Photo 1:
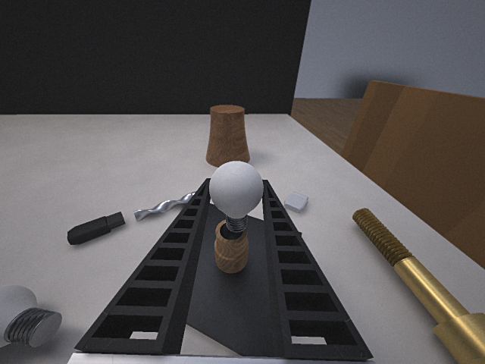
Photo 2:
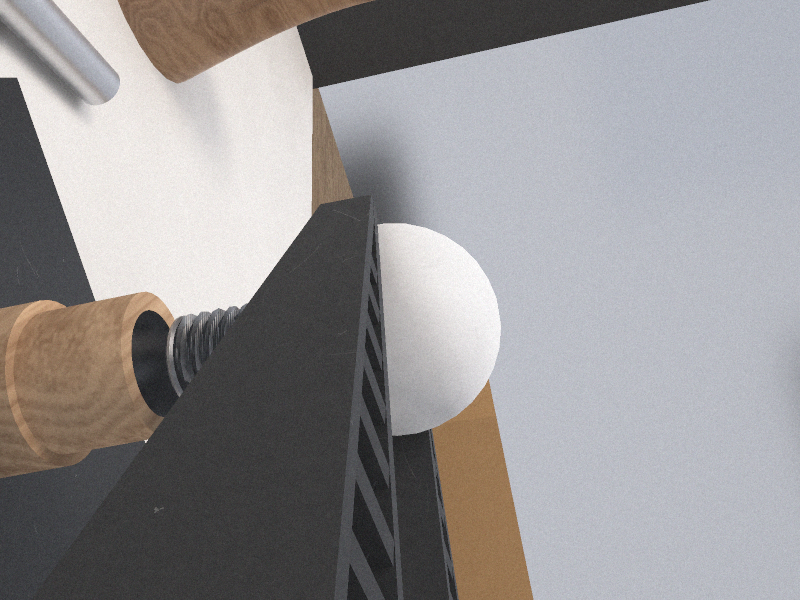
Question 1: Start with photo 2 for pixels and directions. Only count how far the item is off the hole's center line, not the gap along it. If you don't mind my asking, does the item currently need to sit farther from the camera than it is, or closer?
closer

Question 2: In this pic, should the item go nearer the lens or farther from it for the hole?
Nearer

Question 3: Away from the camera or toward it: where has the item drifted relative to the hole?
Away from it

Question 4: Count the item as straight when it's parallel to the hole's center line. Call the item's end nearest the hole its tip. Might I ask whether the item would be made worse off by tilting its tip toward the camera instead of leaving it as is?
No

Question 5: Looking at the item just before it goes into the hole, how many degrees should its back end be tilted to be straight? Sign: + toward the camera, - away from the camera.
-4°

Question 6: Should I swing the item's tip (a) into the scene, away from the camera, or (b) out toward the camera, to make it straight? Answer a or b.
b

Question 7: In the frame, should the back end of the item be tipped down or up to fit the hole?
up

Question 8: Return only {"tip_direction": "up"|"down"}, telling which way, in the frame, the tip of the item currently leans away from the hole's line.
{"tip_direction": "up"}
